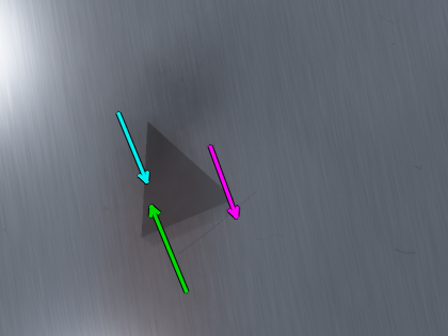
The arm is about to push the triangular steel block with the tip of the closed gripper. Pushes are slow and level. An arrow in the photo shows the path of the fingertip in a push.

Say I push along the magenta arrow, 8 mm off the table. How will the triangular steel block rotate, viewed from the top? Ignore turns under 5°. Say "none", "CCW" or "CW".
CW
